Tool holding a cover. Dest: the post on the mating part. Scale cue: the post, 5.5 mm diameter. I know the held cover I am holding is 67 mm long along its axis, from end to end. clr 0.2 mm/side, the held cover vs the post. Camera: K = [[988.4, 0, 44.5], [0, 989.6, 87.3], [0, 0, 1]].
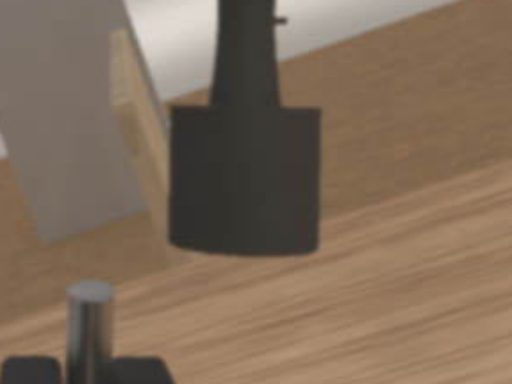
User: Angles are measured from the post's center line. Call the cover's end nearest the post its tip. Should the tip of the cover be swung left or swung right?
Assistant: It should be swung left.
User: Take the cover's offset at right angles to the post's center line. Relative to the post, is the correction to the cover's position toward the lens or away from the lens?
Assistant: Toward the lens
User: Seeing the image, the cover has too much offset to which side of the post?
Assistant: The right
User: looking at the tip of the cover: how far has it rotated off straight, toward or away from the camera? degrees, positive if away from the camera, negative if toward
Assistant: -14°
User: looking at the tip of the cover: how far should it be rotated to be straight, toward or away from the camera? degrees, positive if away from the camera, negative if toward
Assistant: +14°
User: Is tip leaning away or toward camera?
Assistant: toward
